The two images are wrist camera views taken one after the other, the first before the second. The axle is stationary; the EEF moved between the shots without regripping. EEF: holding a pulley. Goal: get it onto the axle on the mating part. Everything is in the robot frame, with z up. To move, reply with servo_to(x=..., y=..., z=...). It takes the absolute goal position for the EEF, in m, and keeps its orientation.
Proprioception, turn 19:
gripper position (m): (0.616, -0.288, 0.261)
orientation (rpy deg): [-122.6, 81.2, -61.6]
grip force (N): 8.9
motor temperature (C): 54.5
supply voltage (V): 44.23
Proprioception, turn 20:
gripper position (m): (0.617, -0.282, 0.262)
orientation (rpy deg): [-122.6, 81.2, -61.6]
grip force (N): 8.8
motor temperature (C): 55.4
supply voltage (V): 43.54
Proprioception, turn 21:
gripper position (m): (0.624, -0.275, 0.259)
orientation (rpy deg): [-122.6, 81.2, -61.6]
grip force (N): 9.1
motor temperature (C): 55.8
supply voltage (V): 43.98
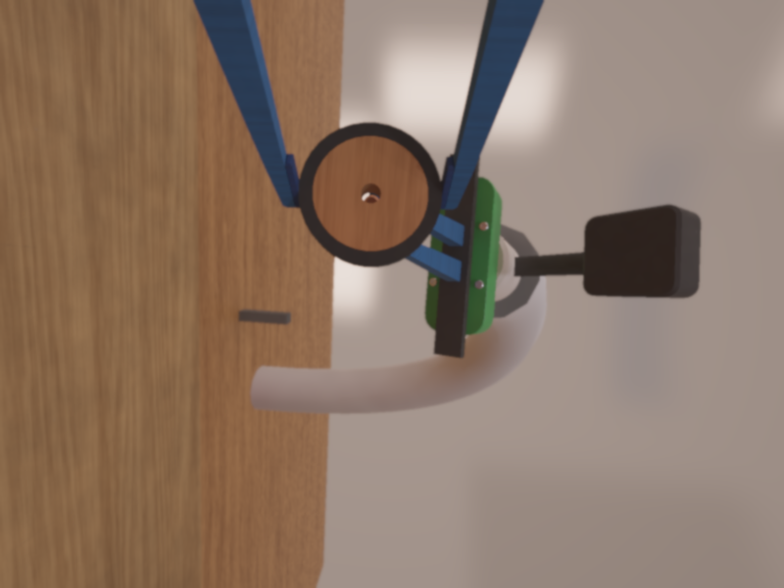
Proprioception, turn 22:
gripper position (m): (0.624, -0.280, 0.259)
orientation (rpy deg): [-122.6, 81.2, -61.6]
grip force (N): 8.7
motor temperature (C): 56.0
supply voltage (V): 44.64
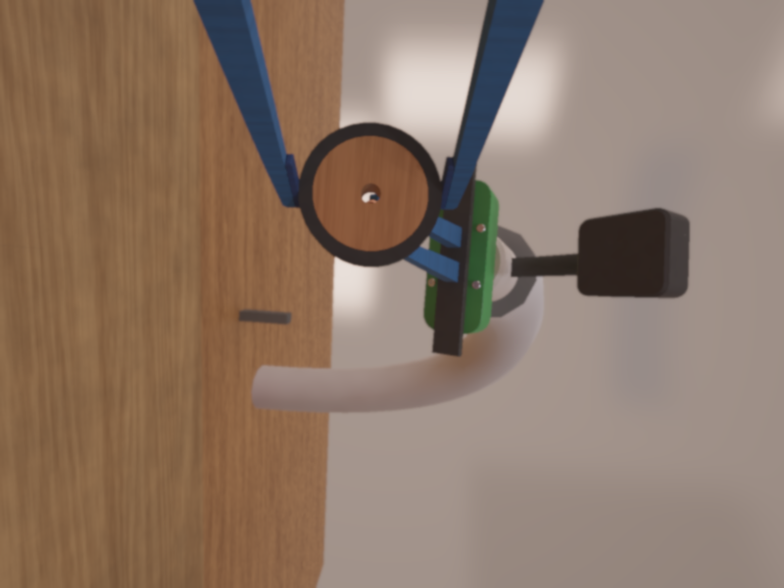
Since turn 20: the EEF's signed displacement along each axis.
(0.007, 0.002, -0.003)
